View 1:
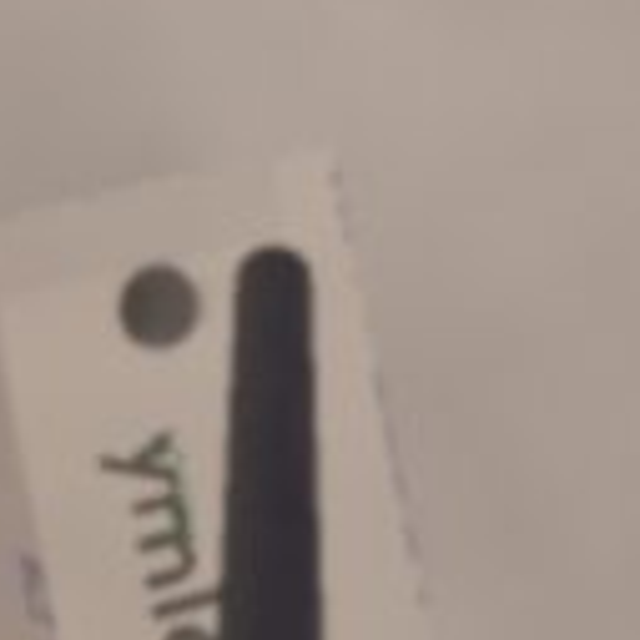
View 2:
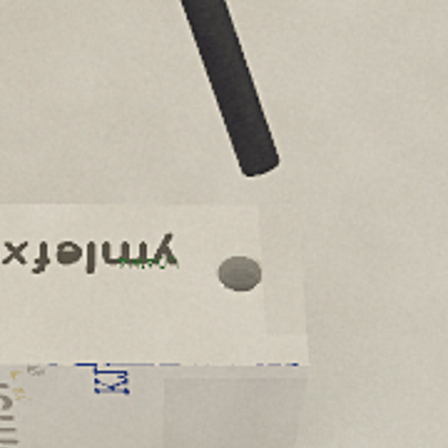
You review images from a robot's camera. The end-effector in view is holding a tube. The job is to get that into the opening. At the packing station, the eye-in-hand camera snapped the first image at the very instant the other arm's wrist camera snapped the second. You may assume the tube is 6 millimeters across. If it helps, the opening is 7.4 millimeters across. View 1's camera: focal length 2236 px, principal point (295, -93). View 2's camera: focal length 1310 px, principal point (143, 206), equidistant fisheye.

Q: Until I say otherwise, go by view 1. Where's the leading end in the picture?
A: (273, 281)

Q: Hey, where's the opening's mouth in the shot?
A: (161, 307)

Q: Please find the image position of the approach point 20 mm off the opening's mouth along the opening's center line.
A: (240, 306)

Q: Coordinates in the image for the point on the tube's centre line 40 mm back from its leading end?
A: (271, 559)

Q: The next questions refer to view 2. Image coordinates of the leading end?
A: (260, 166)

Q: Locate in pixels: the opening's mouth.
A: (239, 271)

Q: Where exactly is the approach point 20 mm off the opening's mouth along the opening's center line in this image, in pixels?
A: (246, 193)

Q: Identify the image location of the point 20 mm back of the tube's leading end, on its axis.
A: (218, 45)

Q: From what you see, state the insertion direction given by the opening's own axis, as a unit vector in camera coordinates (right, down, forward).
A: [0.01, 0.64, 0.77]

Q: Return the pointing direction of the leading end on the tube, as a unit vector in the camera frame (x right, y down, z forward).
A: [0.33, 0.86, 0.39]

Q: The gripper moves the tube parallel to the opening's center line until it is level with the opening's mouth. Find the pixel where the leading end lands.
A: (250, 274)

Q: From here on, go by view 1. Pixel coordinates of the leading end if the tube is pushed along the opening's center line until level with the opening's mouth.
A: (163, 285)

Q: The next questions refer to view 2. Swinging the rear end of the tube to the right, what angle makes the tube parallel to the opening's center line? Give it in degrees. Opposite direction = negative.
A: 22.1

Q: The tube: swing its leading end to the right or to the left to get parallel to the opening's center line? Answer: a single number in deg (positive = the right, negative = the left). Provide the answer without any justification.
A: -22.1

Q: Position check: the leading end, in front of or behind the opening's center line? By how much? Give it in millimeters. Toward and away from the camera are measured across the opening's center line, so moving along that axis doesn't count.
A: in front, 0.4 mm

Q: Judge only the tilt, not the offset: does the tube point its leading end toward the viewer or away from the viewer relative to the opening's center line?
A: toward

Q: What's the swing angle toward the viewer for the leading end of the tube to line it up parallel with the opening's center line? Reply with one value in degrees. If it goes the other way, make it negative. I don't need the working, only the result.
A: -23.5
